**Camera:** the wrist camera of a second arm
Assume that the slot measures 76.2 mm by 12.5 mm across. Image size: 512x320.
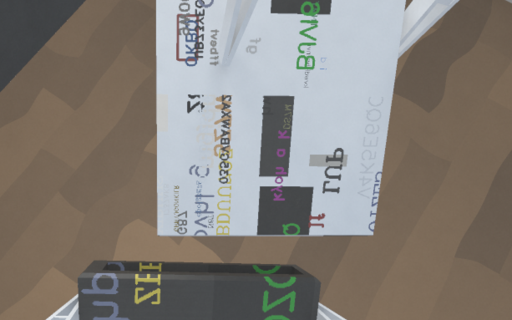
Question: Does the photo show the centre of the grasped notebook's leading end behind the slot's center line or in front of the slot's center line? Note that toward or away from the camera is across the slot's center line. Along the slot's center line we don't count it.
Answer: In front
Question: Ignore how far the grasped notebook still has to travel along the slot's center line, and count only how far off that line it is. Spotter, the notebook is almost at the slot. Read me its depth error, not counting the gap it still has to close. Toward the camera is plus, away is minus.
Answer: +12.0 mm
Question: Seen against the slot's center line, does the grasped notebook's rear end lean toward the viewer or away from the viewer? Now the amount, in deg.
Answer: Toward, 2°
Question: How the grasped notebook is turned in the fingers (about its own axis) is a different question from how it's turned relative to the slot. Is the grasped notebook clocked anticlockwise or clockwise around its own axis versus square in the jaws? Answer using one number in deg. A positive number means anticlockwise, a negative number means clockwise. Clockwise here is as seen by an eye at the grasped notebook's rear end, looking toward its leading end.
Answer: -17
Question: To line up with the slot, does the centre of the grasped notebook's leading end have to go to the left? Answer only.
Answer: Yes
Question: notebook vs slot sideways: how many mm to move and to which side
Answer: 21.0 mm, left
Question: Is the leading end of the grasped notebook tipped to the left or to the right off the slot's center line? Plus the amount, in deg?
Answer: Right, 1°
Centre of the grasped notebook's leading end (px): (263, 234)
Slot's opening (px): (202, 268)
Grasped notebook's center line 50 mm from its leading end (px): (273, 72)
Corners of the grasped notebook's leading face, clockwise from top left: (157, 232), (359, 232), (372, 236), (157, 236)
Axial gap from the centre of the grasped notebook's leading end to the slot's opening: 16.5 mm
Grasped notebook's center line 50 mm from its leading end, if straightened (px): (275, 73)
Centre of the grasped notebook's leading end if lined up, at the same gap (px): (204, 226)
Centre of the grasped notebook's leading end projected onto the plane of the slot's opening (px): (259, 281)
